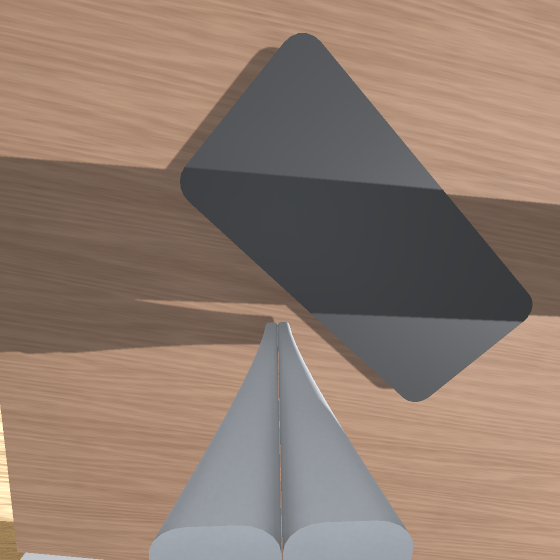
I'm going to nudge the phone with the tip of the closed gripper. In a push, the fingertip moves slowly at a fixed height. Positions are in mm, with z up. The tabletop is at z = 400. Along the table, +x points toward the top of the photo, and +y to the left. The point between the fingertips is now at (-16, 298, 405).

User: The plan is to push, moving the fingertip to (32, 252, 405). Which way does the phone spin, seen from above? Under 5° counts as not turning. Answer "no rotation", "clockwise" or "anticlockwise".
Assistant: no rotation

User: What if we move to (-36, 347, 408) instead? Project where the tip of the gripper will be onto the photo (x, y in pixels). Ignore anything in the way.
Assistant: (180, 375)

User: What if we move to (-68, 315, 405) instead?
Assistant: (246, 423)

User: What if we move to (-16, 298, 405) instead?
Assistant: (277, 336)
